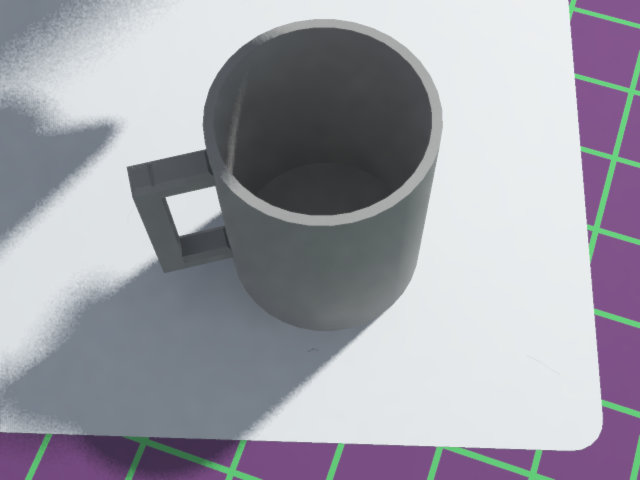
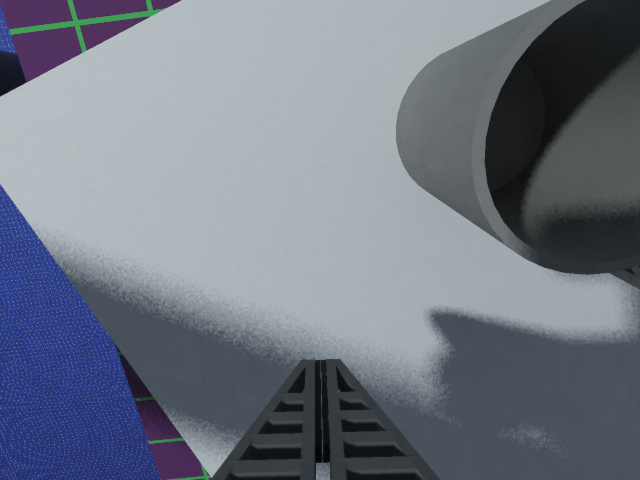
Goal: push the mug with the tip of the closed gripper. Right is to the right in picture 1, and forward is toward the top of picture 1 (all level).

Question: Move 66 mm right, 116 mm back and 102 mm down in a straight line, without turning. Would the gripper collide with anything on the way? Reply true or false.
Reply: true
